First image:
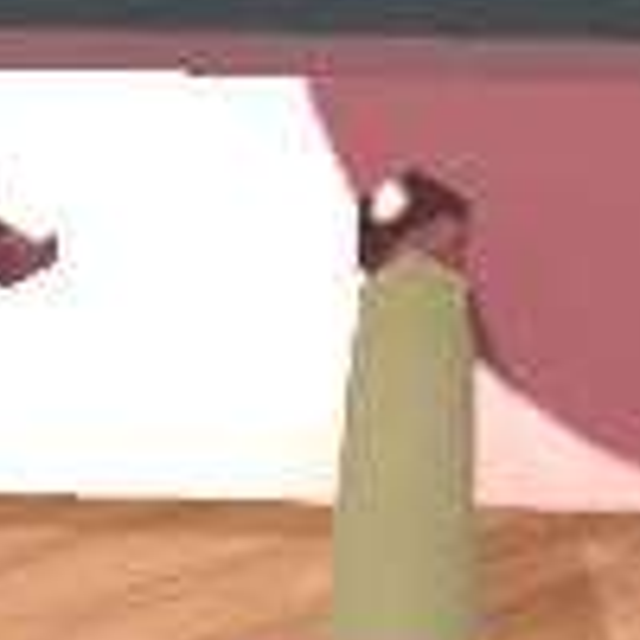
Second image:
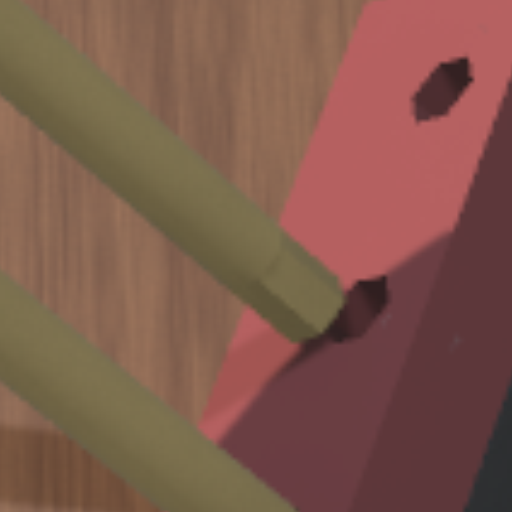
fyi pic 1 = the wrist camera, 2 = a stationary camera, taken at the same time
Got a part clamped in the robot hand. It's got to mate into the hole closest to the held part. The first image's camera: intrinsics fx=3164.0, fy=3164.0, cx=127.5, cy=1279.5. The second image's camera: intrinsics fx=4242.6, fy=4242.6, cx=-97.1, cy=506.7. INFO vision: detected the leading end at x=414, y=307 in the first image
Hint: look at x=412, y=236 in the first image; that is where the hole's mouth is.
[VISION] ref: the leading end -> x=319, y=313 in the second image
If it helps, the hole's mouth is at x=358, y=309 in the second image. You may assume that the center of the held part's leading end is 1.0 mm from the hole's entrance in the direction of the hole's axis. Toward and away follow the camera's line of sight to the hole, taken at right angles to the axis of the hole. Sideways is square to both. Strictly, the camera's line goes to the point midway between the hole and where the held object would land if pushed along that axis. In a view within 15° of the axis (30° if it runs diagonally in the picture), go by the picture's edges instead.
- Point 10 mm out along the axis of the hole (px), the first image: x=413, y=276
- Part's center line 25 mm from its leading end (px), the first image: x=409, y=426
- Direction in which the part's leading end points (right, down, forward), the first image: [0.09, -0.55, 0.83]
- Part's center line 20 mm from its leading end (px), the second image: x=183, y=197
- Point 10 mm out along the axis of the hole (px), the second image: x=291, y=252
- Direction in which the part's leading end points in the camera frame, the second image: [0.70, 0.55, 0.45]
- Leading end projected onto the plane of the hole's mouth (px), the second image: x=325, y=319
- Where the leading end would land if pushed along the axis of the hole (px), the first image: x=414, y=303
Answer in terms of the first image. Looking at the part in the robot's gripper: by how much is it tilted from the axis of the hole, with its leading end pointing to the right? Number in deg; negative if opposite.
1
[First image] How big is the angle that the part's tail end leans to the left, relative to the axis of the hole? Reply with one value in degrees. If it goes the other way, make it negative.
1
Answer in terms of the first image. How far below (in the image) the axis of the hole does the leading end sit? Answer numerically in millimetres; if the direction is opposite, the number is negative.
4.4
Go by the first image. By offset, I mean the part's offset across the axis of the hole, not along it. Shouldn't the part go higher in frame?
Yes
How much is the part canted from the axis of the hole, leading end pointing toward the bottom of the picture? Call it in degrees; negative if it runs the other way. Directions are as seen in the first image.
-1
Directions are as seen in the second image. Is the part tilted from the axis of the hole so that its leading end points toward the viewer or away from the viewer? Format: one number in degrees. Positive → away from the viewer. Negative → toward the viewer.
-1
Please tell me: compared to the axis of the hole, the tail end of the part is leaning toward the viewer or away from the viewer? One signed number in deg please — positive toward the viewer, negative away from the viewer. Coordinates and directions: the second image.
-1
